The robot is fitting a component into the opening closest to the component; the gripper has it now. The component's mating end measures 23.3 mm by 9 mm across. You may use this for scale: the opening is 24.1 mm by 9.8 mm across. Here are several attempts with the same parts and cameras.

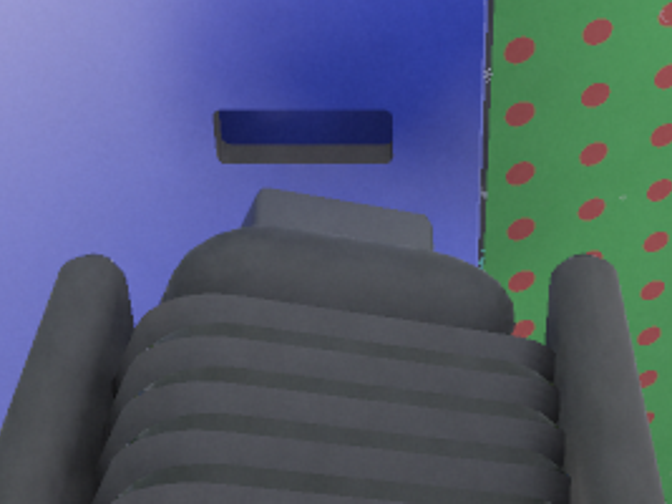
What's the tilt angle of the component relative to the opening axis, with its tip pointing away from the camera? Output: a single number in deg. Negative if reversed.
-9
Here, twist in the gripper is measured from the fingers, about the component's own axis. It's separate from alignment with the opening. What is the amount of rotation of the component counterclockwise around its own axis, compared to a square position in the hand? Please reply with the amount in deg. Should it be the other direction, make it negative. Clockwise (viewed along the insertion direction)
-21
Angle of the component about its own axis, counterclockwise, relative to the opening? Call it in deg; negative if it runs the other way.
-20
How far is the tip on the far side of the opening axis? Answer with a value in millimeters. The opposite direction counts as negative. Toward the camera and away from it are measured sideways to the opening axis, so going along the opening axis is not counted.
3.5
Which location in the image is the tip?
(336, 219)
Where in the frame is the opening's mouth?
(303, 137)
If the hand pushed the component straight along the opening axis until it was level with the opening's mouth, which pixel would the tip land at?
(341, 159)

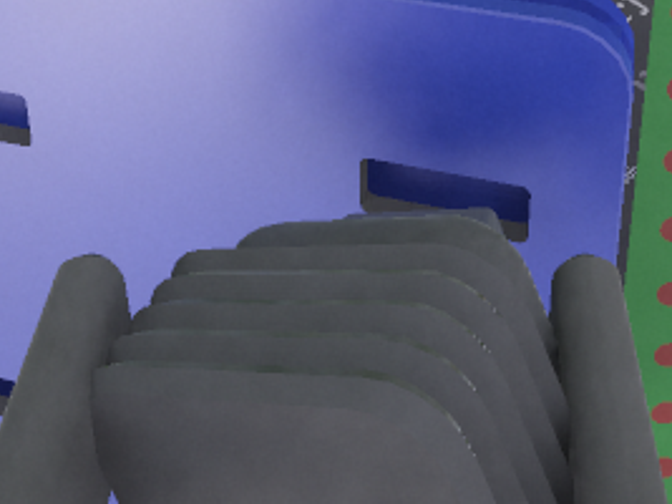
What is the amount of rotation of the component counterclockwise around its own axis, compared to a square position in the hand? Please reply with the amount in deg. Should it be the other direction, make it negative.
23
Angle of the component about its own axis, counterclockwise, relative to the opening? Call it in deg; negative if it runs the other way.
23
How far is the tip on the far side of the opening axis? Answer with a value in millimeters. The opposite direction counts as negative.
-3.4
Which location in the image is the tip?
(427, 239)
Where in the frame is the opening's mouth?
(443, 200)
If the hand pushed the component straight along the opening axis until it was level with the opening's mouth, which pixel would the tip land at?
(444, 180)

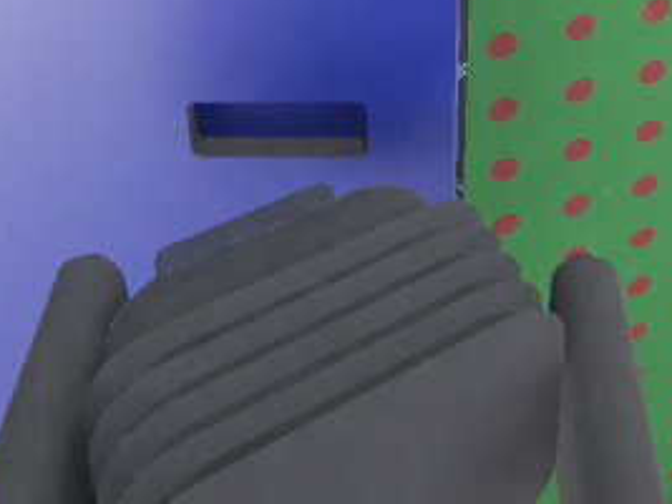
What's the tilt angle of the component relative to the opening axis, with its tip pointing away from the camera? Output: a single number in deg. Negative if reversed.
8
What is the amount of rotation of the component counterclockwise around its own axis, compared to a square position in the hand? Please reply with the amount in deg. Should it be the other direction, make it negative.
0
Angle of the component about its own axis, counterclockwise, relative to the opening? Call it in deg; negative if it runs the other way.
0
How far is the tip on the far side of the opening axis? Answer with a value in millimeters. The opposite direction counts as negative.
7.7
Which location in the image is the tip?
(245, 239)
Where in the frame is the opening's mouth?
(278, 130)
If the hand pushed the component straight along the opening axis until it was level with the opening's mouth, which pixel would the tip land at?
(258, 169)

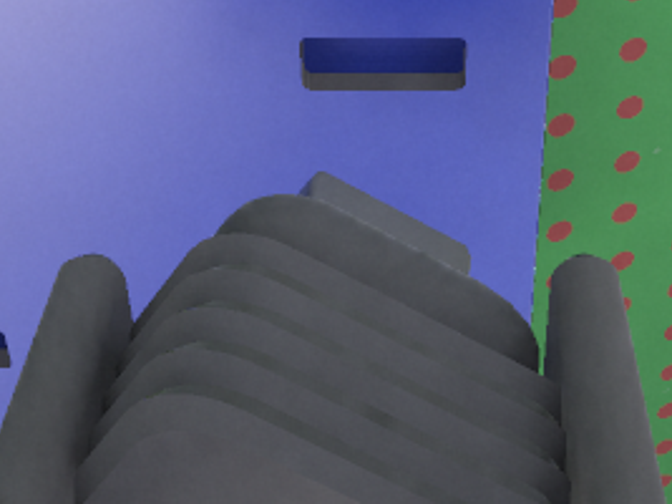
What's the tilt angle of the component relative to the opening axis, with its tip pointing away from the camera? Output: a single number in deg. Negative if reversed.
-4
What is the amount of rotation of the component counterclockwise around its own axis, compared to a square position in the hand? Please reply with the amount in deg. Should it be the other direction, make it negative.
-30
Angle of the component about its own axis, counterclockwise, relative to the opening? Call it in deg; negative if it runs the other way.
-30
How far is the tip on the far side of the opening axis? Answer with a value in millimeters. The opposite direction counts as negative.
7.2
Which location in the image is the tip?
(379, 225)
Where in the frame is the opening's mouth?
(383, 64)
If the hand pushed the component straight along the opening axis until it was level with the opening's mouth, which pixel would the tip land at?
(384, 102)

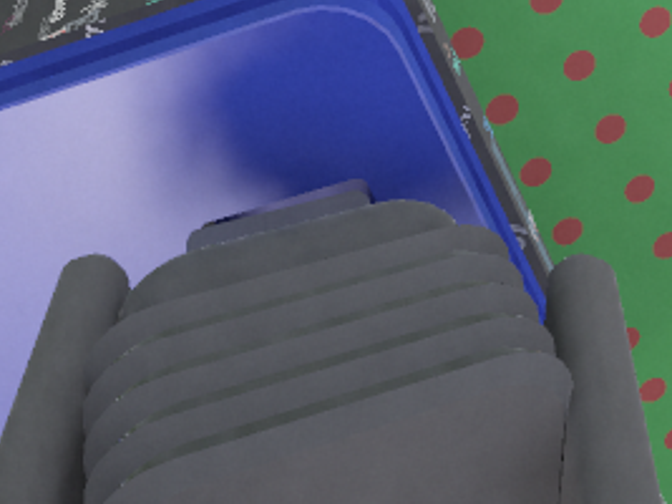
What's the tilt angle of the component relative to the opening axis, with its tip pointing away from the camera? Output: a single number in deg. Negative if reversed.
4
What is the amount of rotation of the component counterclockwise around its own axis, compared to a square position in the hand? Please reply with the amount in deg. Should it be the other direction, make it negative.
0
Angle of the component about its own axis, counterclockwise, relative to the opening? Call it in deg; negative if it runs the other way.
-22
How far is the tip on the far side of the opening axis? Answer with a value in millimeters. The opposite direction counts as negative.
-3.1
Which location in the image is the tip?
(279, 234)
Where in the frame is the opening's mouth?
(294, 227)
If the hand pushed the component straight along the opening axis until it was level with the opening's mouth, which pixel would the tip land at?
(284, 208)

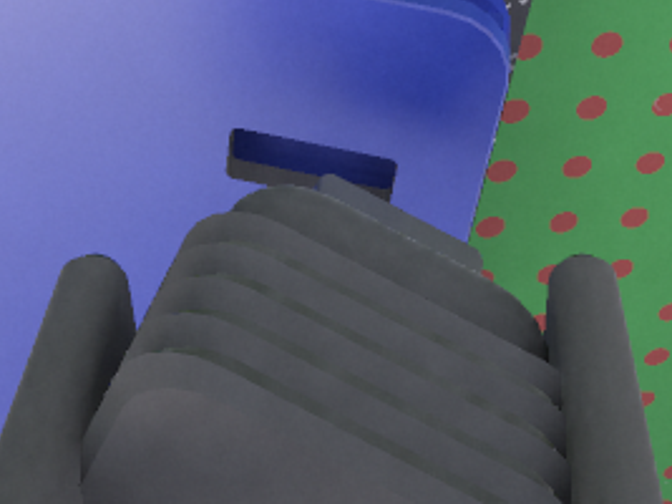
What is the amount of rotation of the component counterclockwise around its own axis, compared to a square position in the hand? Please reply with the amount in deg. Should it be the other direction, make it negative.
-25
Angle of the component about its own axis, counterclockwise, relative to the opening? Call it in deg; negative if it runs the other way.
-15
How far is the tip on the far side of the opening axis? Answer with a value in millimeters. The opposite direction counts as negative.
-5.0
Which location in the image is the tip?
(391, 231)
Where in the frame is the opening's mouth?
(310, 169)
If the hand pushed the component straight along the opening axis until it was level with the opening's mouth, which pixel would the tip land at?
(401, 161)

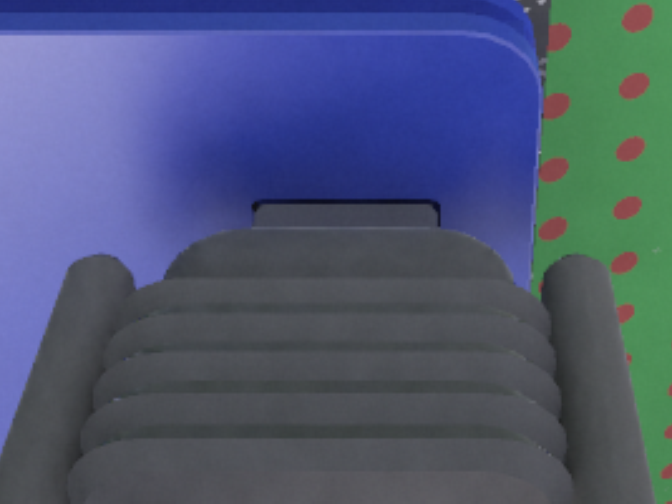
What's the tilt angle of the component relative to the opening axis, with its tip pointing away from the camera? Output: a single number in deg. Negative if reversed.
0
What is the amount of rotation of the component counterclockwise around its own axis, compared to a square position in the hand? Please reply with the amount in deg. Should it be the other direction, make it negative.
0
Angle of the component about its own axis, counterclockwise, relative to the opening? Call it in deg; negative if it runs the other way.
0
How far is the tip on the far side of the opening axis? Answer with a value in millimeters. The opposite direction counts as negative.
0.0
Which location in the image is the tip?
(347, 228)
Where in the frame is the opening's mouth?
(347, 227)
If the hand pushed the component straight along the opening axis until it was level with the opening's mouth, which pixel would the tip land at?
(347, 227)

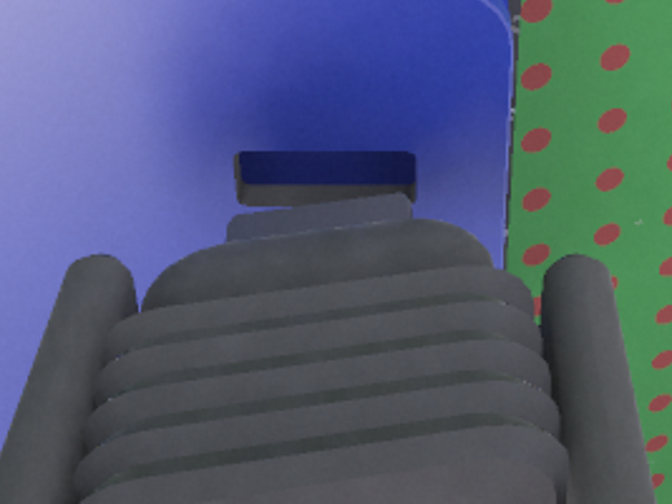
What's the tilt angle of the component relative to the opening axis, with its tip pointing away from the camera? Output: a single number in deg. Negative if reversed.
-2
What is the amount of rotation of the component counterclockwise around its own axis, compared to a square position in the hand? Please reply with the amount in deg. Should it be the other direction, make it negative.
4
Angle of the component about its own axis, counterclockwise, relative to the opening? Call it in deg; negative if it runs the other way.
4
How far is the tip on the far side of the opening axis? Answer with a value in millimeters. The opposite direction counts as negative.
2.3
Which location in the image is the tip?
(322, 226)
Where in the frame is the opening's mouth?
(325, 179)
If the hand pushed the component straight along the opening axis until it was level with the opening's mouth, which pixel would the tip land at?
(325, 192)
